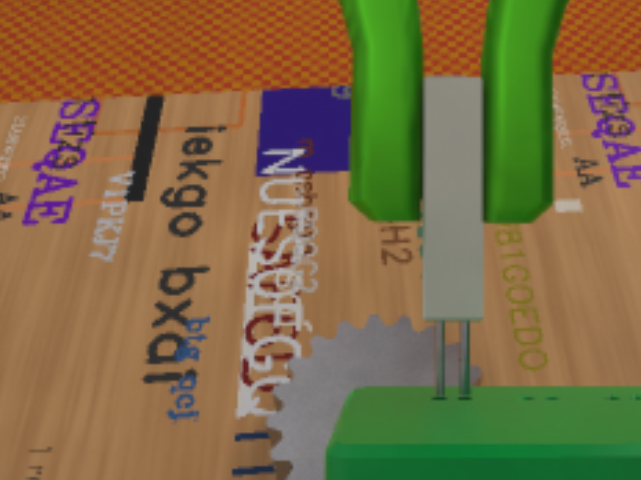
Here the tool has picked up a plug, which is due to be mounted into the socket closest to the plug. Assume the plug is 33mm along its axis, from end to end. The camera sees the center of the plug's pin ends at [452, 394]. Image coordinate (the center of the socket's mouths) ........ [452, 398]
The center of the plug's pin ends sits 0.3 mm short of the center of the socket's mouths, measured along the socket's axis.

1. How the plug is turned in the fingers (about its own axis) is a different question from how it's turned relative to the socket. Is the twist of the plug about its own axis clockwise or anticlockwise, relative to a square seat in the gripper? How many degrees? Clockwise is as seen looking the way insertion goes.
Hard to tell from this view: probably between 12° clockwise and 25° anticlockwise. A closer look or another angle would help.

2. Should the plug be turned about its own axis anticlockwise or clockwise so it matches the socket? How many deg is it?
Can't tell exactly from this view: somewhere between 26° clockwise and 11° anticlockwise. I'd look again from closer, or from another side.

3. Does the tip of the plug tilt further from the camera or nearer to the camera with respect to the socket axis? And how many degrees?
0°

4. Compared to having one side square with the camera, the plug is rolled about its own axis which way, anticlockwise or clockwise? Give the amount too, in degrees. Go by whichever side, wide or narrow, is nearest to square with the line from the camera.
Unclear from this view: somewhere between 26° clockwise and 11° anticlockwise. A closer look or another angle would help.

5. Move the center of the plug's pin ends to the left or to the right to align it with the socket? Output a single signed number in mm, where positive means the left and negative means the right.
0

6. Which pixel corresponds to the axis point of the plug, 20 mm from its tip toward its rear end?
[452, 197]

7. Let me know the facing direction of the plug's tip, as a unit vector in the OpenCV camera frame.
[0.00, 0.99, -0.14]

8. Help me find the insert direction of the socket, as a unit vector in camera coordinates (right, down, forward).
[0.00, 0.99, -0.14]

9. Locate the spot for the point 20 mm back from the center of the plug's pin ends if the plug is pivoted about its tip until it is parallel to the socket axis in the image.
[453, 197]

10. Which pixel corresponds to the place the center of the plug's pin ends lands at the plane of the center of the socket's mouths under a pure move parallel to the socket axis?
[452, 398]
